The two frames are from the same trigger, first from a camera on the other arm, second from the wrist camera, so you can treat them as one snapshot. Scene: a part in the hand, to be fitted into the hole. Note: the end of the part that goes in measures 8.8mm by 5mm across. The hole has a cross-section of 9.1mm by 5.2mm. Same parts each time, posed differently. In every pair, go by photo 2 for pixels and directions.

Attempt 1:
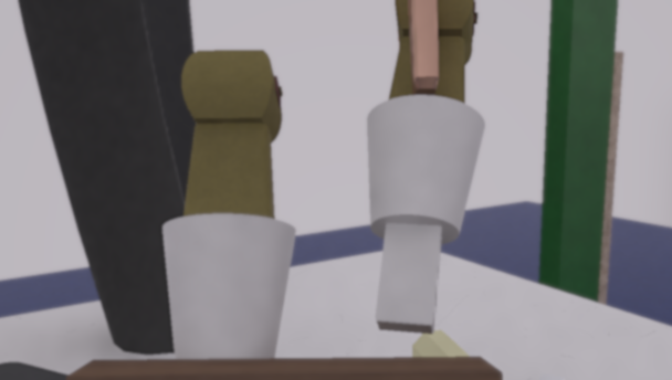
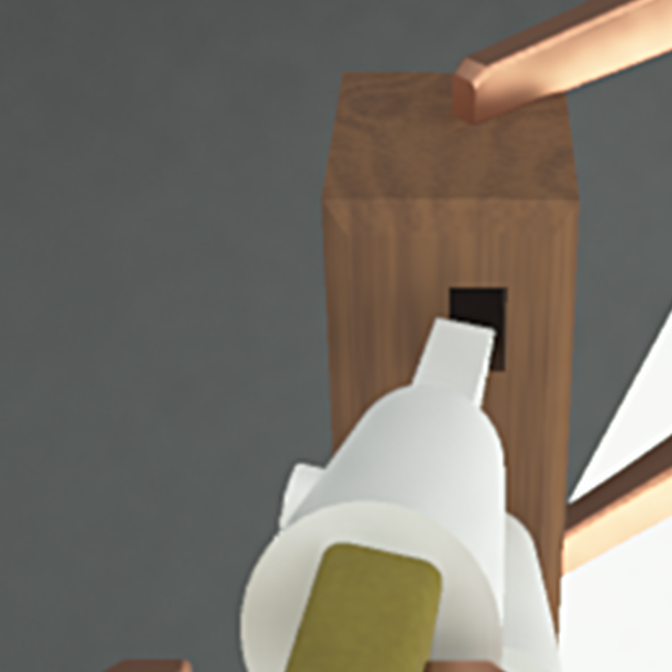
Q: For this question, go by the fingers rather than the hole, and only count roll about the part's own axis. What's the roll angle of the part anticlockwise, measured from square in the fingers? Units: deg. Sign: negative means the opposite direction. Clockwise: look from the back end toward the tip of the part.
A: -9
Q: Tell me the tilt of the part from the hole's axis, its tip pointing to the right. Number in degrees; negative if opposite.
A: 8
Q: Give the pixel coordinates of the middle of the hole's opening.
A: (477, 329)

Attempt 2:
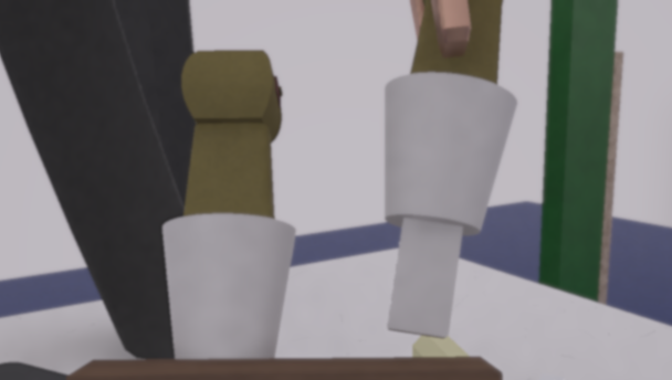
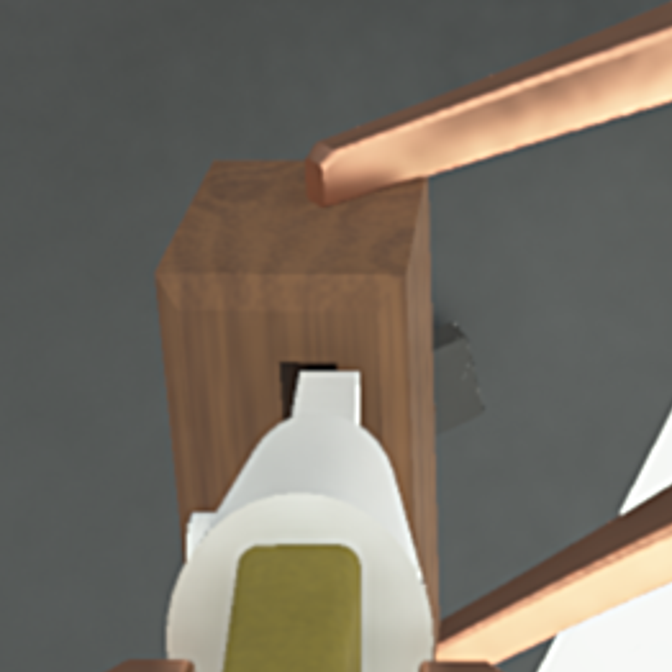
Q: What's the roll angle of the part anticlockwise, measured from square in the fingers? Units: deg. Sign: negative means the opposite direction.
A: 0
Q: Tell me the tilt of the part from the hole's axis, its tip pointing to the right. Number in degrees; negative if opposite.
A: -2
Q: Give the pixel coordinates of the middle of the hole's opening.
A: (310, 406)

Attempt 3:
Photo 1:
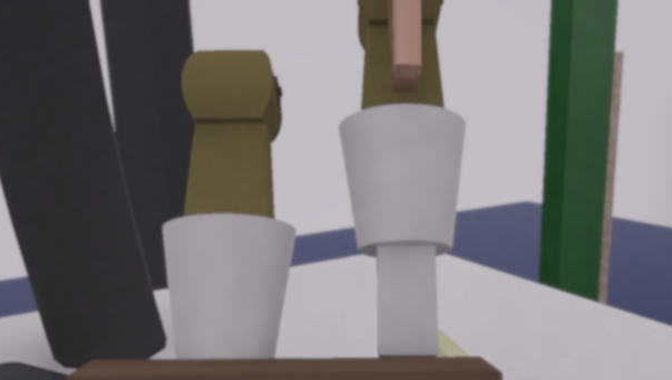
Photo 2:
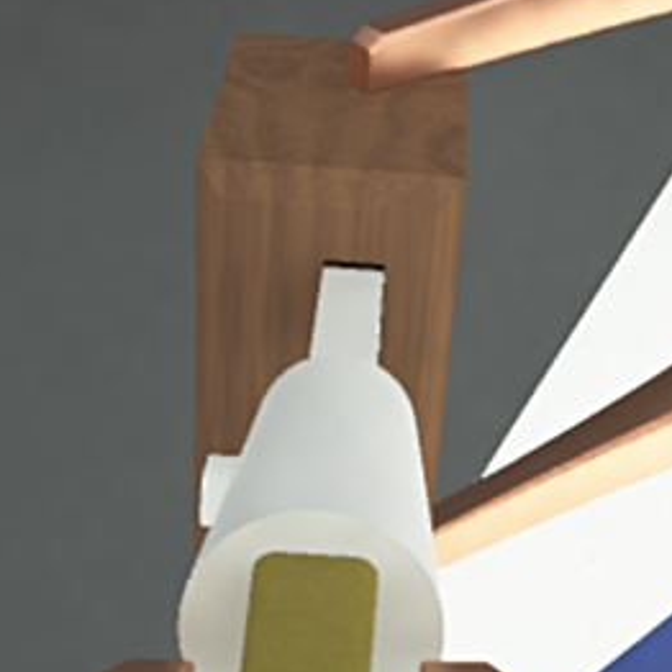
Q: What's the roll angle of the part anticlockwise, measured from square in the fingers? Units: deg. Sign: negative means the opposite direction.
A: -5
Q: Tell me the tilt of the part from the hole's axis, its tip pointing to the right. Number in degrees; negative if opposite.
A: 0
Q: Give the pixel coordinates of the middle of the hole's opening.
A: (351, 306)

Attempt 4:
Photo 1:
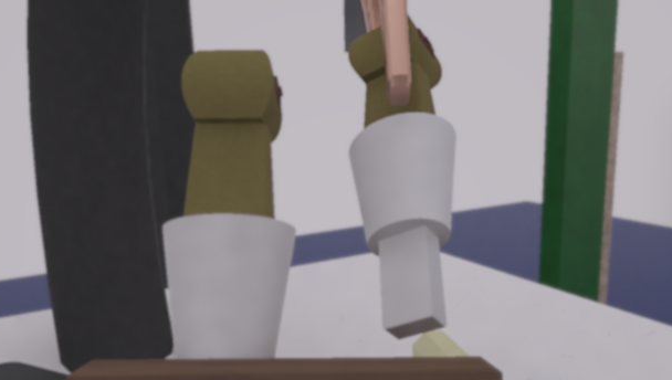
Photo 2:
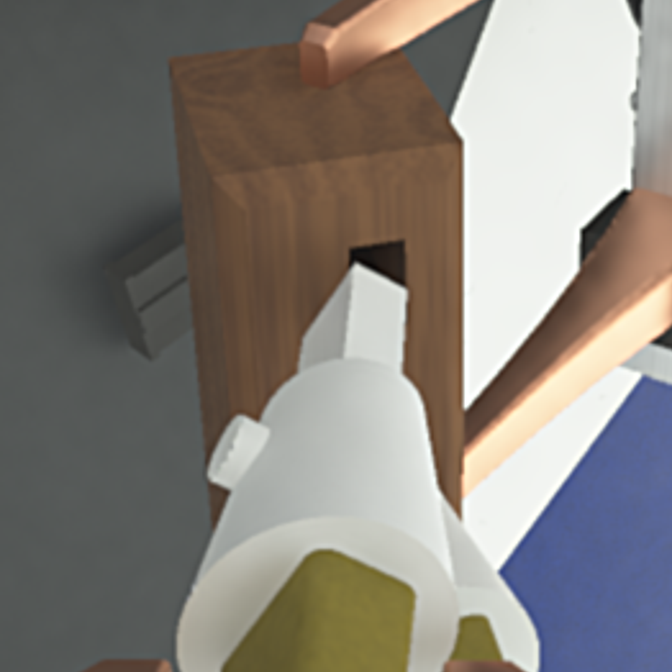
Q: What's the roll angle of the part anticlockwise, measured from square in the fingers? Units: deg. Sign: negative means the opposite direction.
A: -32
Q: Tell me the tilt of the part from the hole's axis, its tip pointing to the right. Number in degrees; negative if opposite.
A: 17
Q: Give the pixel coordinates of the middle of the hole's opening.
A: (378, 287)
